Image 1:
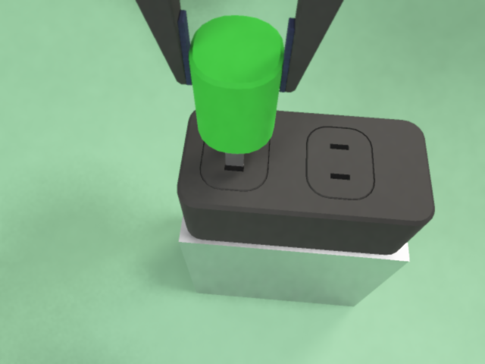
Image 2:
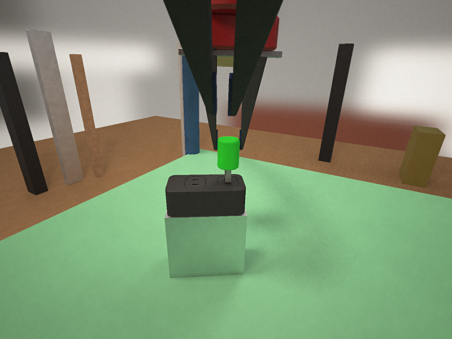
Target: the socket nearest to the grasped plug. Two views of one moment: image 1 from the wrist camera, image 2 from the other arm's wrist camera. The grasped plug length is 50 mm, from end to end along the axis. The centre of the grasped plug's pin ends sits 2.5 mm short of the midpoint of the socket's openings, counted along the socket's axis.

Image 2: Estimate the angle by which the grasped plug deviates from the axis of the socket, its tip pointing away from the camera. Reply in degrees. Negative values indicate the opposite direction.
0
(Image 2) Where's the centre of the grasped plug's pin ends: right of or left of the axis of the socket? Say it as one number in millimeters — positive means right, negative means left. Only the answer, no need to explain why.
-0.2
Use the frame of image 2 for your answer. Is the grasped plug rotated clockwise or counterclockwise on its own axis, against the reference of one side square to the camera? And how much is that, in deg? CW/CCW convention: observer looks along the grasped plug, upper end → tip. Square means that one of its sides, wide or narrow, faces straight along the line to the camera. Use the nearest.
Unclear from this view: somewhere between 4° clockwise and 35° counterclockwise. A closer look or another angle would help.
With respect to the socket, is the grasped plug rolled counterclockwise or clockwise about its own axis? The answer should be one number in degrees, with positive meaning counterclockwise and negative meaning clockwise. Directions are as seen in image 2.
0
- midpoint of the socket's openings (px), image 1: (235, 153)
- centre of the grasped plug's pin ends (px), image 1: (236, 149)
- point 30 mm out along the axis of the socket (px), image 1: (235, 101)
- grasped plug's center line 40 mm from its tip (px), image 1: (236, 73)
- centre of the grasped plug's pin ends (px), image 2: (227, 179)
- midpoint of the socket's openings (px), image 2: (227, 181)
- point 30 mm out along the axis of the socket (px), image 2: (228, 157)
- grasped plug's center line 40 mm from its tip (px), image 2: (228, 147)
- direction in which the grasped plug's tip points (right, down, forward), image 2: [-0.02, 0.92, 0.38]
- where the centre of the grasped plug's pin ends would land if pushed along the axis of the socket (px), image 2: (227, 181)
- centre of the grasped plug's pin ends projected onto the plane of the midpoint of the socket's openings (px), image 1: (236, 152)
